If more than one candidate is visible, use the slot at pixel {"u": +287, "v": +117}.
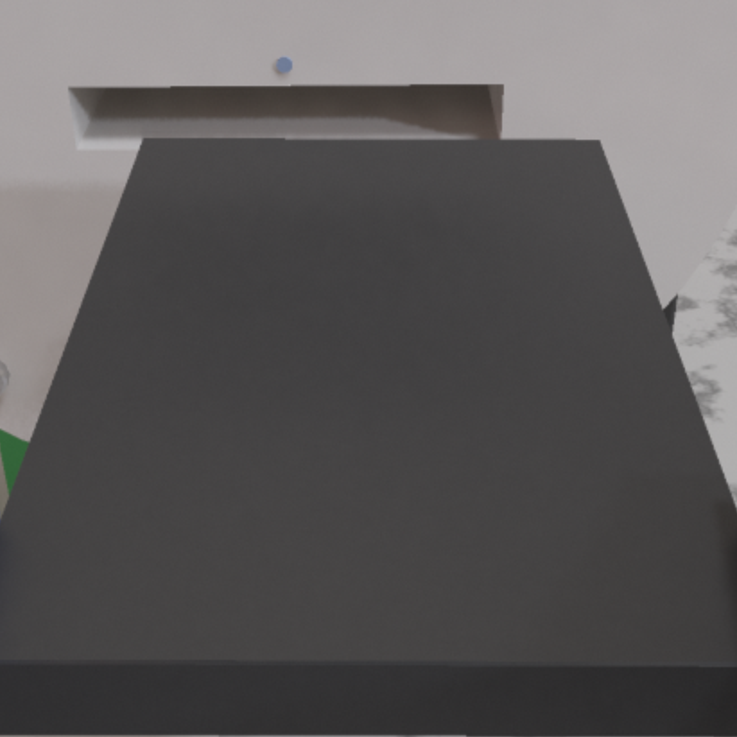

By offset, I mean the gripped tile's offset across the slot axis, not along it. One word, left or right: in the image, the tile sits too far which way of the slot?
right
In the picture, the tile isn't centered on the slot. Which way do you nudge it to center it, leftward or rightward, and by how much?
Leftward, 10.7 mm
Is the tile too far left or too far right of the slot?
right
